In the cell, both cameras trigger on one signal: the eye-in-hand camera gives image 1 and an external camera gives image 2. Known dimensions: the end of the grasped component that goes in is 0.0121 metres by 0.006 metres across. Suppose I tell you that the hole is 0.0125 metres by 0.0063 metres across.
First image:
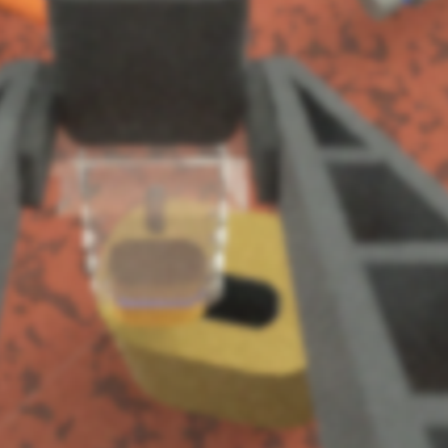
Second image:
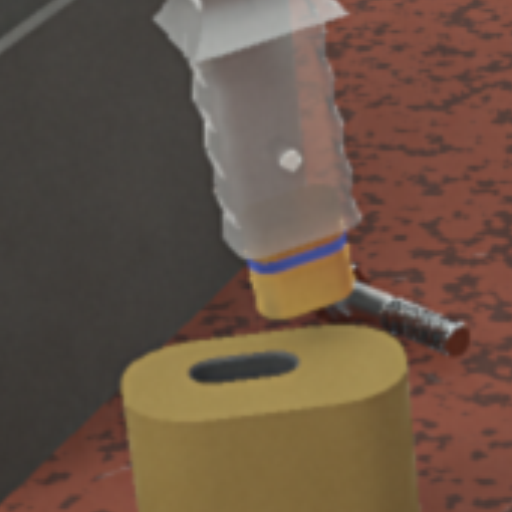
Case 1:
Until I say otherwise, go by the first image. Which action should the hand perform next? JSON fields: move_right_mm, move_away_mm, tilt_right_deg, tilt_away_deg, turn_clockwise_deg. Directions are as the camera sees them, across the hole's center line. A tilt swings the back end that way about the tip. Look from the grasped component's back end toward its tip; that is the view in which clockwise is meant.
{"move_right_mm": 9.7, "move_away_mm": -0.1, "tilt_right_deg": -7, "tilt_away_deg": -3, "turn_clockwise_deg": 15}
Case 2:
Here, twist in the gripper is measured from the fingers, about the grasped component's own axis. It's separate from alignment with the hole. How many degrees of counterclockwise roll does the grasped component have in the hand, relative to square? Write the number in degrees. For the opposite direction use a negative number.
0
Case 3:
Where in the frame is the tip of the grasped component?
(157, 305)
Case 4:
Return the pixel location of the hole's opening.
(233, 299)
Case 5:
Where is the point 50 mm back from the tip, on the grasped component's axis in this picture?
(151, 88)
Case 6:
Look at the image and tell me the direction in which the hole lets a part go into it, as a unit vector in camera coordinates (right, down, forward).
[0.11, 0.51, 0.85]
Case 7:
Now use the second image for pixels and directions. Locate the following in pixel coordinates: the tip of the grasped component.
(307, 299)
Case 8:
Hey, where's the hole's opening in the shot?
(243, 367)
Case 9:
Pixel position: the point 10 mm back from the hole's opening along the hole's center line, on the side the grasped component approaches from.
(235, 291)
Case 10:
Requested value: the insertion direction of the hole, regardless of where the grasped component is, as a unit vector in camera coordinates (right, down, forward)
[0.05, 0.88, 0.47]
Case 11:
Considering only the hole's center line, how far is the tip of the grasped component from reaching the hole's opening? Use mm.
5.8 mm
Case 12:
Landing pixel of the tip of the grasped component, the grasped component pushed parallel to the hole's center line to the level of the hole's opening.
(311, 342)
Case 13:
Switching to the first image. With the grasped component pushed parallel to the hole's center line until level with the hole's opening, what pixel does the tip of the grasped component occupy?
(163, 319)
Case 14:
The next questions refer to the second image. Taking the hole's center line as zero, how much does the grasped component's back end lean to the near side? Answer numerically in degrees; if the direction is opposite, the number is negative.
6
